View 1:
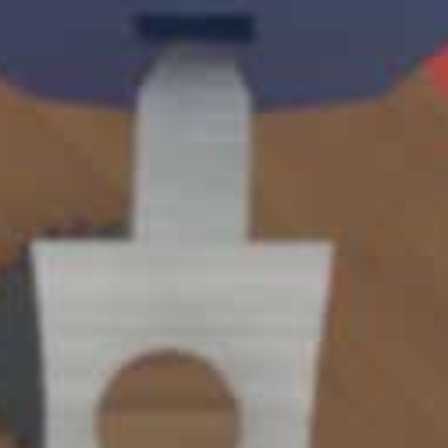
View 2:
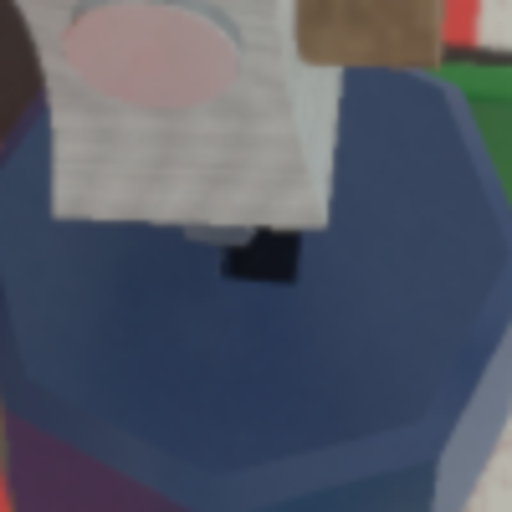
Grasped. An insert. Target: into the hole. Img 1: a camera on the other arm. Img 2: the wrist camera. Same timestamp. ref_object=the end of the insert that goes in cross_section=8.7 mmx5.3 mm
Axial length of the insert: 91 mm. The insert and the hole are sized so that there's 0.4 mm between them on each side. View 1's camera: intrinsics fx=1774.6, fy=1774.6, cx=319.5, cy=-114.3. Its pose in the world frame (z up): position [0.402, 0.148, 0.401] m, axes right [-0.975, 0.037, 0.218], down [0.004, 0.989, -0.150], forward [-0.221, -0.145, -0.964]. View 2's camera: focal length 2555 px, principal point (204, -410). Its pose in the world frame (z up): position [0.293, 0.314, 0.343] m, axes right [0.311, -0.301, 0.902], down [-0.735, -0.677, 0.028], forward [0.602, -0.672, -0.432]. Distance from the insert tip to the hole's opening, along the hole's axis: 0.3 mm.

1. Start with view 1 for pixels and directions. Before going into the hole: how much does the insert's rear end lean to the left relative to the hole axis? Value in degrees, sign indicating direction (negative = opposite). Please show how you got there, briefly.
Tip at (198, 45)
30 mm back along its center line: (185, 430)
If it were straight, that would be at (185, 426)
The difference has a component of 0.2 px to the left
At about 13.38 px/mm, that's 0.2 / 13.38 = 0.0 mm
Its rear end leans asin(0.0 / 30) = 0° that way
Answer: 0
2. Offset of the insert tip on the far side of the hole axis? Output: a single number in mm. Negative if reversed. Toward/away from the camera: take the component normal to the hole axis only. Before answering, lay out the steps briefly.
View 1: tip at (198, 45), hole at (194, 30)
View 2: tip at (230, 223), hole at (262, 227)
Let g be the gap along the axis, d the offset away from view 1's camera, and s the offset to the right in view 1
s ≈ 0.4 mm
In view 1 it looks 1.2 mm out along the axis: 0.93 g + 0.36 d = 1.2
In view 2 it looks -2.6 mm across the axis (right is positive): -0.99 d - 0.15 s = -2.6
Solving: g = 0.3 mm, d = 2.6 mm
Answer: 2.6
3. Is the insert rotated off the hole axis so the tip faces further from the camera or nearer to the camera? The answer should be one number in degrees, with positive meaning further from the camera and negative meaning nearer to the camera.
-7
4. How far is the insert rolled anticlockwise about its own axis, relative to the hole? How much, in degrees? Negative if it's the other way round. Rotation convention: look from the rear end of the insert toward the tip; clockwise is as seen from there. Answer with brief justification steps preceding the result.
Across its tip, its midline runs from (173, 45) to (222, 45)
Matched to the hole, that would run from (173, 45) to (222, 45)
So it's rolled about 0°
Answer: 0
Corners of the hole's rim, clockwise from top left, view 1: (131, 16), (251, 16), (254, 43), (138, 43)
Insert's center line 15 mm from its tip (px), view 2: (209, 115)
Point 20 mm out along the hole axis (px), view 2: (267, 85)
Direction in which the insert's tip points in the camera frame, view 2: [0.12, 0.72, 0.68]
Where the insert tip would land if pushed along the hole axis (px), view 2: (230, 226)
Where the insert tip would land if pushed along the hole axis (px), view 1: (198, 41)
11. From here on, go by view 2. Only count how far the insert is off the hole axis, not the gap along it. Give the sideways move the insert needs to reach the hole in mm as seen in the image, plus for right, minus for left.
+2.6 mm
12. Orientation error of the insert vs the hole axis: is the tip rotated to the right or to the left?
Right
